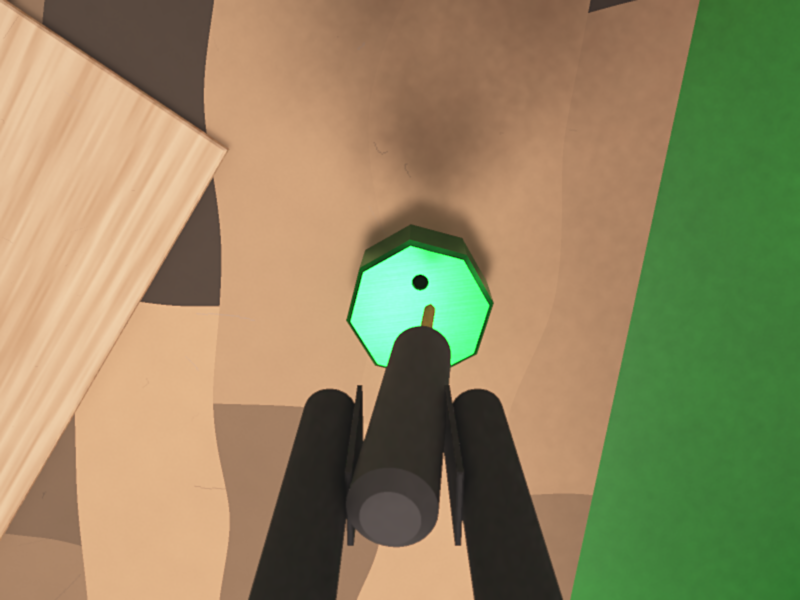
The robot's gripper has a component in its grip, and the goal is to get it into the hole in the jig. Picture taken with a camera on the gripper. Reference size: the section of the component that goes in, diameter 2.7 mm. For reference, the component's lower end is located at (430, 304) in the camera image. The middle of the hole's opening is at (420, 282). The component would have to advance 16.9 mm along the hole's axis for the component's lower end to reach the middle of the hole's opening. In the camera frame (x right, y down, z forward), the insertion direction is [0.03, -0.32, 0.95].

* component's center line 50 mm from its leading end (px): (411, 404)
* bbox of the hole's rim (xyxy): [412, 275, 427, 289]
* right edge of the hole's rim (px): (427, 282)
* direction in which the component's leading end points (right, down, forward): [0.10, -0.32, 0.94]
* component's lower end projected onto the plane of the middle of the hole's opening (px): (429, 282)
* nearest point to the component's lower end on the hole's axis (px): (420, 303)
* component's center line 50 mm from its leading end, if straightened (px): (435, 404)
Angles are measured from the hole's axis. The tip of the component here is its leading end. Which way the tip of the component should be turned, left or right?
It should be turned to the left.
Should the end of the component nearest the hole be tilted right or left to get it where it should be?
left
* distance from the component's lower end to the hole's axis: 2 mm
